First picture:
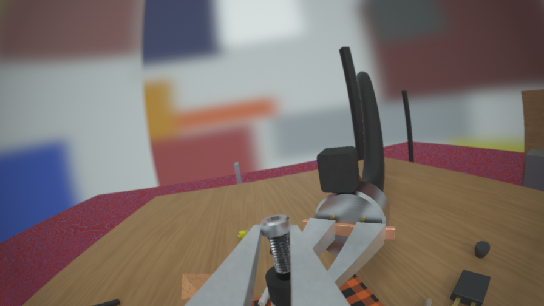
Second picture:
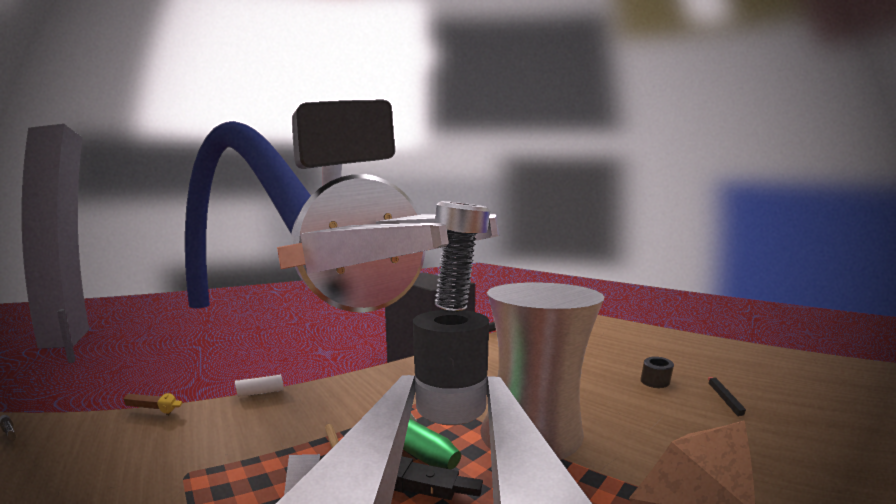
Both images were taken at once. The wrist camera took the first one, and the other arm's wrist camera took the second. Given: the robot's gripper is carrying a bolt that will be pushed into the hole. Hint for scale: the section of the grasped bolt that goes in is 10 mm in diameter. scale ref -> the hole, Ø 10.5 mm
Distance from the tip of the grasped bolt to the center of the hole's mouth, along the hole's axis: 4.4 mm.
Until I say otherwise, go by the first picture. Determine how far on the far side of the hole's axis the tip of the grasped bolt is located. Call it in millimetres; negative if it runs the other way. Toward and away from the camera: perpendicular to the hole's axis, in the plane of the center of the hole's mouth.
-0.2

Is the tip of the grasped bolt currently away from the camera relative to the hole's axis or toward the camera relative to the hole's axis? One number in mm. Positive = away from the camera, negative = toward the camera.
-0.2

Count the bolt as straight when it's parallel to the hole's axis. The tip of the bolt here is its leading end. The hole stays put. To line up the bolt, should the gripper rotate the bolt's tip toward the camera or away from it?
Rotate the tip 9° away from the camera.

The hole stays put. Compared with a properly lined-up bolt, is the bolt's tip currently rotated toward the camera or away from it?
The tip is rotated 9° toward the camera.

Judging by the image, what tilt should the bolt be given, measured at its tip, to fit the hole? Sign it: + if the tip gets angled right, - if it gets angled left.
-3°

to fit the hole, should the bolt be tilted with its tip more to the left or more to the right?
left
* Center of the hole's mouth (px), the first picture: (285, 274)
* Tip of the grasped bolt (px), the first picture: (284, 269)
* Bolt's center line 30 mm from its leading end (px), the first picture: (274, 220)
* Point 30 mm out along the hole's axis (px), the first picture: (278, 230)
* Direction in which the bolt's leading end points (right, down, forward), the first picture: [0.20, 0.98, -0.04]
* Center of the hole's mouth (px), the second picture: (451, 319)
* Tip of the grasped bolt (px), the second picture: (450, 305)
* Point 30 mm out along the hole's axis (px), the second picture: (450, 220)
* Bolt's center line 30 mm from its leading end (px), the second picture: (463, 206)
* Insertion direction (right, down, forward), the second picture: [0.01, 1.00, 0.09]
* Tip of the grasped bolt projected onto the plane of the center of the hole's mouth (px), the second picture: (450, 319)
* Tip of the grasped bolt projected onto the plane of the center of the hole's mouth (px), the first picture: (285, 274)

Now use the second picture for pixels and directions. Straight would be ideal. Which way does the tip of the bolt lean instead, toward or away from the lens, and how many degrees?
Away from the lens, 5°

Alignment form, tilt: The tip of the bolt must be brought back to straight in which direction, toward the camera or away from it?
The tip must be brought back 5° toward the camera.
